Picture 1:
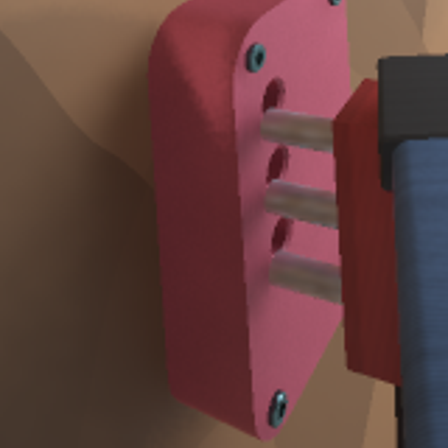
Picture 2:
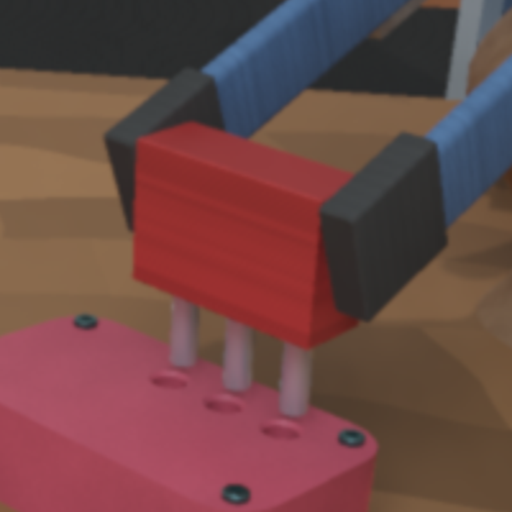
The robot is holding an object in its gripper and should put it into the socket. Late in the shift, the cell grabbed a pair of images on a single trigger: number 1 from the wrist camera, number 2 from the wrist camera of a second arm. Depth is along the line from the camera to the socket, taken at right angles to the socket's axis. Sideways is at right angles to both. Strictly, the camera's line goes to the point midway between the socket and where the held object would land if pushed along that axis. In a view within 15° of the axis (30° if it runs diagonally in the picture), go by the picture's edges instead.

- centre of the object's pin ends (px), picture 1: [271, 196]
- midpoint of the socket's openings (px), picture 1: [278, 167]
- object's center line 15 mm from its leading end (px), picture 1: [355, 215]
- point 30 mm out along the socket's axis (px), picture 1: [444, 210]
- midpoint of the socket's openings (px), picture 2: [224, 403]
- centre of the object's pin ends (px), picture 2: [236, 384]
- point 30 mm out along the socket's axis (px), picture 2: [242, 231]
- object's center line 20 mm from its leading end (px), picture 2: [244, 273]
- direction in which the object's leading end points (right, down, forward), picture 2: [-0.03, 0.88, 0.47]
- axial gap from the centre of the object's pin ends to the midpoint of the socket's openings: 1.6 mm
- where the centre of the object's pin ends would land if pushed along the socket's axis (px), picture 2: [235, 393]
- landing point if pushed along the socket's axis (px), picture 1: [263, 193]
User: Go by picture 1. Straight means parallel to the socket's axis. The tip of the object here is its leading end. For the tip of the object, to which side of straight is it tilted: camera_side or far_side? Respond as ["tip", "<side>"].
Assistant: ["tip", "camera_side"]
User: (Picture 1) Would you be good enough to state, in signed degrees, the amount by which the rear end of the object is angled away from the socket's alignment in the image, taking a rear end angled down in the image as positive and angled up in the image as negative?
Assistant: -2°
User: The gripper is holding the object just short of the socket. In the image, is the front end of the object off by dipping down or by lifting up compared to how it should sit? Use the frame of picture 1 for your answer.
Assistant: down
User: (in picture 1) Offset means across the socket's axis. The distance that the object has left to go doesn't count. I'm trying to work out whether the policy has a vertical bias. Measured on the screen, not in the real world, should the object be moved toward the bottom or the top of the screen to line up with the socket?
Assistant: Top
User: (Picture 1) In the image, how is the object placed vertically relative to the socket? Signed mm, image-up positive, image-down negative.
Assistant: -4.1 mm
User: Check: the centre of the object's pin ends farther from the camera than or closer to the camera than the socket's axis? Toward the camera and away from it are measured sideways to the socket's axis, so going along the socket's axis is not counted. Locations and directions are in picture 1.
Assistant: closer
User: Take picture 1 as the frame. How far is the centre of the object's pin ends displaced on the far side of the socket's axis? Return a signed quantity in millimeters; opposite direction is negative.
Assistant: -2.8
